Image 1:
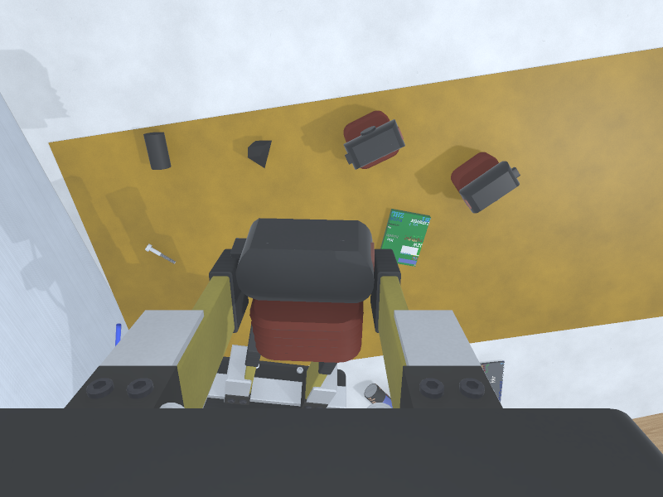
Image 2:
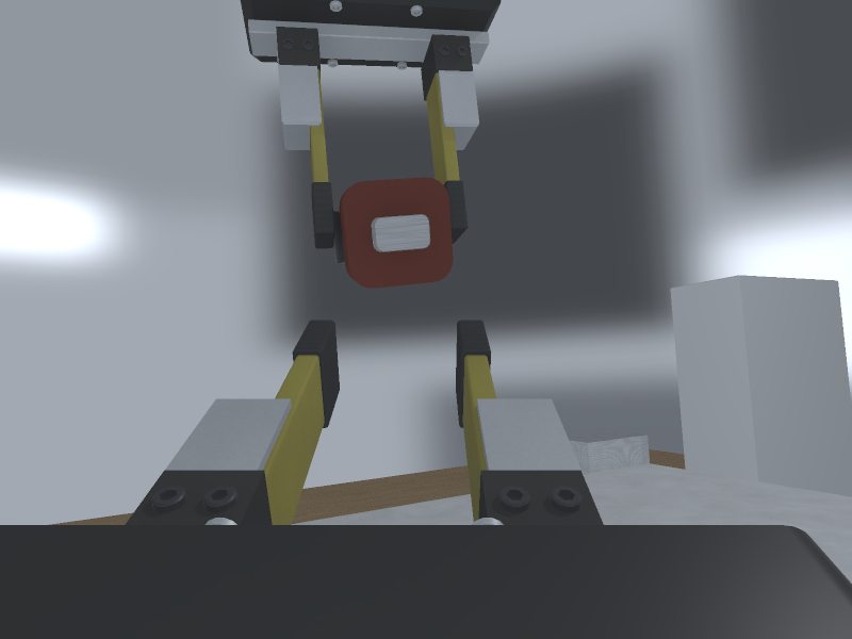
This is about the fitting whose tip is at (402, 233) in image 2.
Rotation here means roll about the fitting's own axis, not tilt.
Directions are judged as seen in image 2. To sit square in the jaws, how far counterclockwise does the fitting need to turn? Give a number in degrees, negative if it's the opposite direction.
-3
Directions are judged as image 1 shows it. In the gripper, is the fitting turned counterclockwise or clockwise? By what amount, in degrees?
3° clockwise
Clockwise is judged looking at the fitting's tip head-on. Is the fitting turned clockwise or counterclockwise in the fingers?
Counterclockwise
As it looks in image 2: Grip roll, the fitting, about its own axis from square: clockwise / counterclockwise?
Counterclockwise
